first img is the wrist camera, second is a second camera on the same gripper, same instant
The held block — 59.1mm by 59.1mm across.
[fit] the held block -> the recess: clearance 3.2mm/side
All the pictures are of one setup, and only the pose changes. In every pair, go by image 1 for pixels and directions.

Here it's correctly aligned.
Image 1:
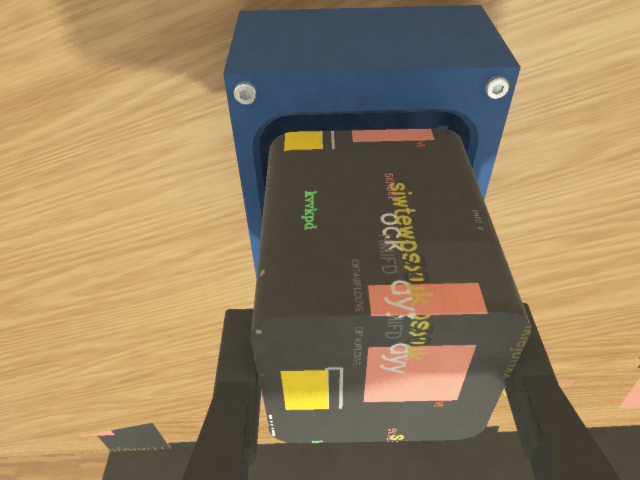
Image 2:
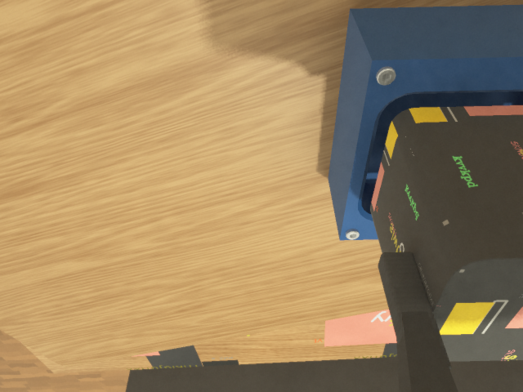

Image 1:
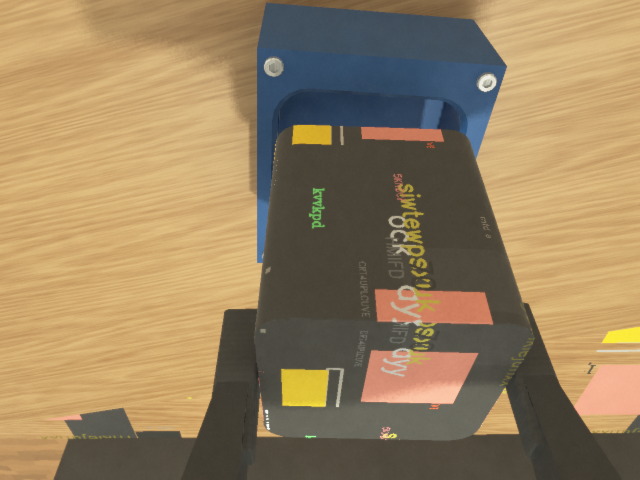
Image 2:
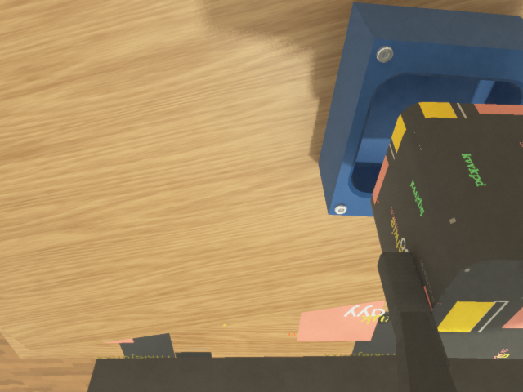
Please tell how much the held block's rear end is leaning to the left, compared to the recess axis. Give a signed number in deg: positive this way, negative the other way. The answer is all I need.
2
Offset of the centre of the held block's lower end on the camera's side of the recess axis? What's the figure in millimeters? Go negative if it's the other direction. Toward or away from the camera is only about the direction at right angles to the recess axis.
8
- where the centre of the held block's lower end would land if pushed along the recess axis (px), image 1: [360, 159]
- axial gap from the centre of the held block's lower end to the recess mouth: 26 mm

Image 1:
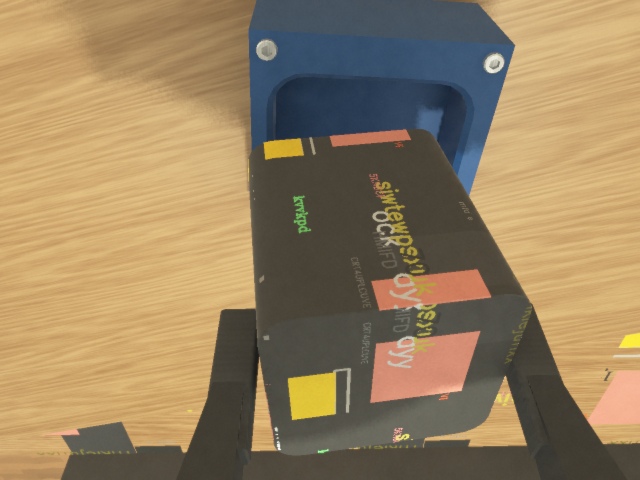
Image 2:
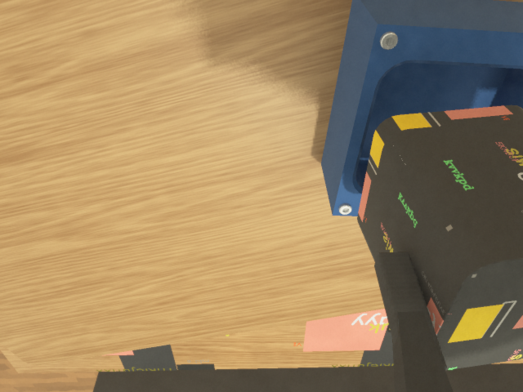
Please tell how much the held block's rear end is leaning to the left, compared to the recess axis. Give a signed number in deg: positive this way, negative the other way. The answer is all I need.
-6
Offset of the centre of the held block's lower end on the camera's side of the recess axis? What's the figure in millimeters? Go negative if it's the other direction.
-3
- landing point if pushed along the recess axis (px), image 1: [340, 180]
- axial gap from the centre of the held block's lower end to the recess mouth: 19 mm
